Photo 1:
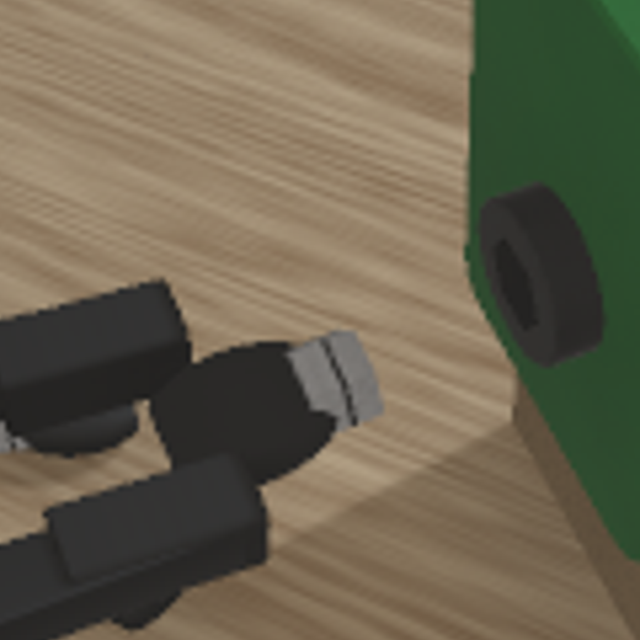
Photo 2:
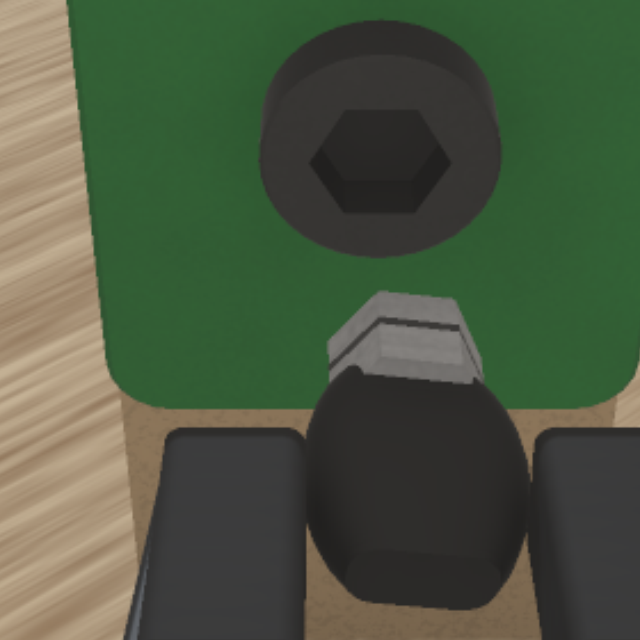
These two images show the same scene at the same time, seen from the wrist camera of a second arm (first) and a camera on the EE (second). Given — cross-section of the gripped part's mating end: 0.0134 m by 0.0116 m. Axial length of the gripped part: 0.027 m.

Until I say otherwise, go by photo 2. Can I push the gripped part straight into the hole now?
Not yet. Roll the gripped part 8° counterclockwise, as seen from its tail end. Move the gripped part 1.4 mm left and 4.1 mm toward the camera. Then slide it straight in.
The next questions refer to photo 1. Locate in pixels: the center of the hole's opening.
(515, 284)
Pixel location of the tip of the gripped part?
(364, 369)
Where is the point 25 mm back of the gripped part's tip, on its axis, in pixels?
(180, 441)
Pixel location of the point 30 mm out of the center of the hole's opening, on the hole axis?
(299, 363)
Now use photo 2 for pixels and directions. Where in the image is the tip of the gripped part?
(404, 344)
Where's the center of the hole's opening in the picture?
(380, 163)
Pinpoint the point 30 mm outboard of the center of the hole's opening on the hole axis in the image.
(389, 368)
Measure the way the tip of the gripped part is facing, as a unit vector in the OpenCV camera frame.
[-0.02, -0.63, 0.77]
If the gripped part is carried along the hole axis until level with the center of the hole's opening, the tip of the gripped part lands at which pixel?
(396, 198)
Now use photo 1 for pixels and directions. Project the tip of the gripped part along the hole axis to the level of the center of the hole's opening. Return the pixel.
(518, 312)
